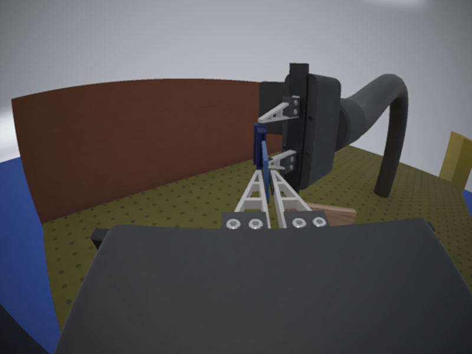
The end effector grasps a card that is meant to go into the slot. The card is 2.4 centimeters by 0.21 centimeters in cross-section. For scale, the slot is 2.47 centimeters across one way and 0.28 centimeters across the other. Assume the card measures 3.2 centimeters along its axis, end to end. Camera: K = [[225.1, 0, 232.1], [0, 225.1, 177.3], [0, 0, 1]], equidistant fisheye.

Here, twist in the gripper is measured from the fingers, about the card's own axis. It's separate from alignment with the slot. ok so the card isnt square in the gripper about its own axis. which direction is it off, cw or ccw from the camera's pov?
ccw
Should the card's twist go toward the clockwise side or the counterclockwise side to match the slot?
clockwise
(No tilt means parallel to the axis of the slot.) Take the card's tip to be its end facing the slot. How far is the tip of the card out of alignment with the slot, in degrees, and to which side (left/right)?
3.2 degrees, right
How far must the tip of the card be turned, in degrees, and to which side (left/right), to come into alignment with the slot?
3.2 degrees, left
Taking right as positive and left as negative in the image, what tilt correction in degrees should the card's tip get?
-3.2°
